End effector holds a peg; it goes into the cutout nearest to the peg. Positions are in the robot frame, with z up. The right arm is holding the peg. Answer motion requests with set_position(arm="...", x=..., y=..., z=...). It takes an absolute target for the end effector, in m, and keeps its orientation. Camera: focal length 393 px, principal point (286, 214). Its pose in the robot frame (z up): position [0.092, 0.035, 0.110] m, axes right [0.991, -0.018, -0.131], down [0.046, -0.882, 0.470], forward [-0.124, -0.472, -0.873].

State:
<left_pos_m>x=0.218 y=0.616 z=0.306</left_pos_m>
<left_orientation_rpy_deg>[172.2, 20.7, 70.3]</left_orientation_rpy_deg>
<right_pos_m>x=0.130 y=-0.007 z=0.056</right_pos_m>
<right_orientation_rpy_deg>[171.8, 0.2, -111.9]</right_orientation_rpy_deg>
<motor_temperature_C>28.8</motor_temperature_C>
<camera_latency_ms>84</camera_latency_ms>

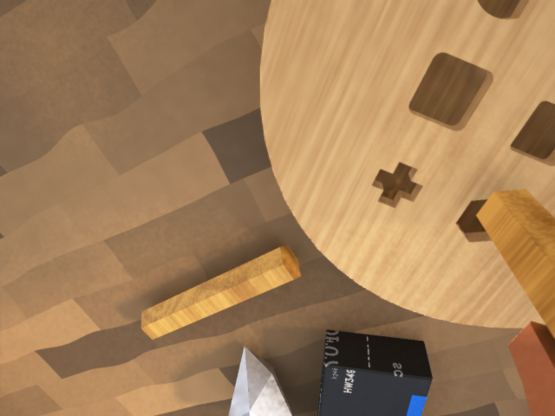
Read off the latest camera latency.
84 ms

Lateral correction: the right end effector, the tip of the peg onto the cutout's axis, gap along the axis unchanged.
set_position(arm="right", x=0.128, y=-0.012, z=0.056)

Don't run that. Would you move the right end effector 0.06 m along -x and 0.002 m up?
set_position(arm="right", x=0.070, y=-0.007, z=0.058)
